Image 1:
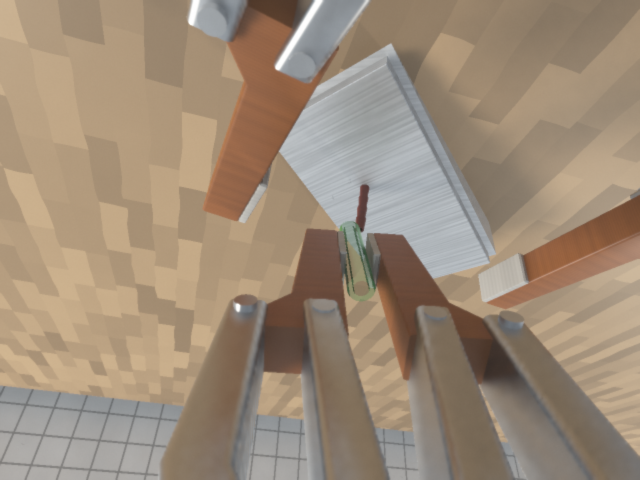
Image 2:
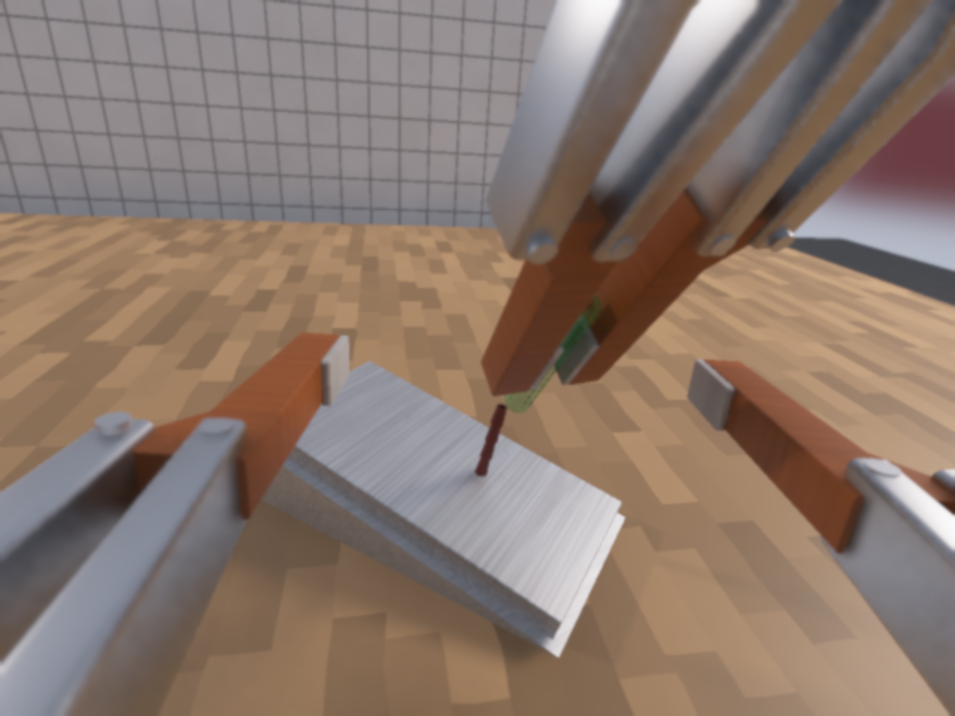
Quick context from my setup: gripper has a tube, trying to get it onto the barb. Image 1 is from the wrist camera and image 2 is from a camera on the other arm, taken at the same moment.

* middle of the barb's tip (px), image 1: (359, 229)
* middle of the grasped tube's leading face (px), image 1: (349, 230)
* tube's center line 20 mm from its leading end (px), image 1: (353, 250)
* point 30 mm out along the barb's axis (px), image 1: (352, 292)
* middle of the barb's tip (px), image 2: (502, 406)
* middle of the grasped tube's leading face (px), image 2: (516, 402)
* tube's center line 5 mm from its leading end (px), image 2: (522, 393)
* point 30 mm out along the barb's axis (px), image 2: (531, 315)
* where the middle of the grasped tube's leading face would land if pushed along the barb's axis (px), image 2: (514, 408)
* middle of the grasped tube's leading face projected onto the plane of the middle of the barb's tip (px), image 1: (350, 226)

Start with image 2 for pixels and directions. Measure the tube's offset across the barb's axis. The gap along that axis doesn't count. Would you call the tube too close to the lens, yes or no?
No

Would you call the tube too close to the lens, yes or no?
No

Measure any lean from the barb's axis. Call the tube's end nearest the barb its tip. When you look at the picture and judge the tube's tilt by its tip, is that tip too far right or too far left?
The tip is too far left.

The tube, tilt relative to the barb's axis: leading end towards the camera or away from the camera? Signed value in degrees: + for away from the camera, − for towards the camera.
24

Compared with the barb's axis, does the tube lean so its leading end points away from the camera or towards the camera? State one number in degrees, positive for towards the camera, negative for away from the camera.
-24

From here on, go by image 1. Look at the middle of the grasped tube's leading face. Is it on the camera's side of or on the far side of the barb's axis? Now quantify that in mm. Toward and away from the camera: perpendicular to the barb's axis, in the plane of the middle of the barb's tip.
1 mm to the camera's side

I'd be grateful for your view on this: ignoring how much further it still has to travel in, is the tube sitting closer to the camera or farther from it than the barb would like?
closer
